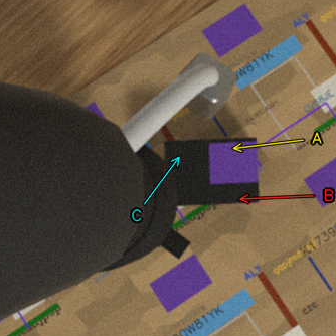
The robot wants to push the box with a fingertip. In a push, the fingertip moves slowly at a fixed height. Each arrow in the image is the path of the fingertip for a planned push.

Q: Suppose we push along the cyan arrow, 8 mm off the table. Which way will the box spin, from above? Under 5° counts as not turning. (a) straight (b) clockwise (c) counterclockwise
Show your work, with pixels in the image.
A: The push goes from (144, 204) to (179, 157).
In the image, it goes mostly up.
The center of mass is at (212, 173).
The push's line passes left of the center of mass.
Pushing up, left of the center of mass, turns it clockwise.
Answer: b
